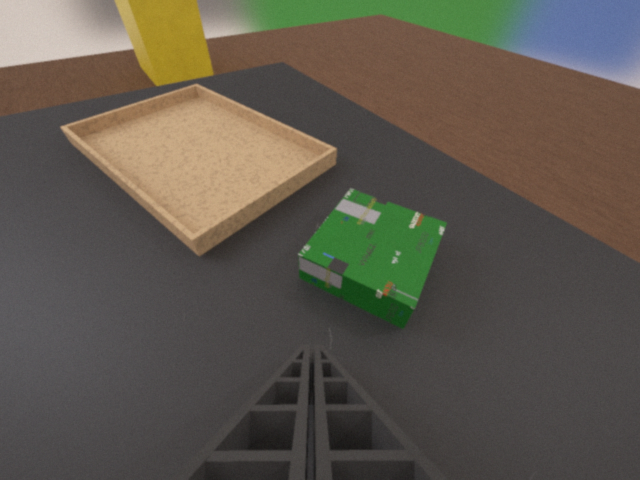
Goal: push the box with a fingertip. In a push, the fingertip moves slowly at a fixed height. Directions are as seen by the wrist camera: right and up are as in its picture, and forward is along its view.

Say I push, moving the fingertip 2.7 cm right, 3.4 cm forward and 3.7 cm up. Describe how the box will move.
It slides along with almost no turn.

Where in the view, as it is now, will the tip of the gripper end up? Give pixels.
[358, 276]

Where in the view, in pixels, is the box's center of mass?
[373, 250]

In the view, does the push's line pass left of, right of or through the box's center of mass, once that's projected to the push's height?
Through it
